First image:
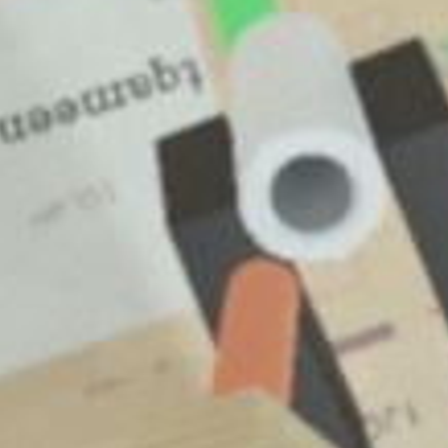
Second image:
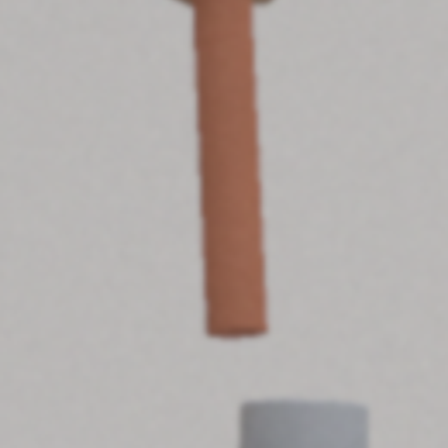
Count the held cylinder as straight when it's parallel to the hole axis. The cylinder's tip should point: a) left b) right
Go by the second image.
a

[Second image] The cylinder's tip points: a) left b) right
b

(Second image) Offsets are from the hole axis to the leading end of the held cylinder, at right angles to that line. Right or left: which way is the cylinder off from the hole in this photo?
It's off to the left.

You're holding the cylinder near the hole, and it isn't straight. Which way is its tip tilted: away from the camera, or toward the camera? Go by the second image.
toward

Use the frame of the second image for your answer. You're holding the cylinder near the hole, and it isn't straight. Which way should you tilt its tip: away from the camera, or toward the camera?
away

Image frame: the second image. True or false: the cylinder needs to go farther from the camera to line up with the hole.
True

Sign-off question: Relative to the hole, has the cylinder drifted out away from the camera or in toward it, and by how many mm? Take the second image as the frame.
In toward the camera, 3.8 mm

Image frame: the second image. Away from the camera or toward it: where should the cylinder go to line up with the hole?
Away from it
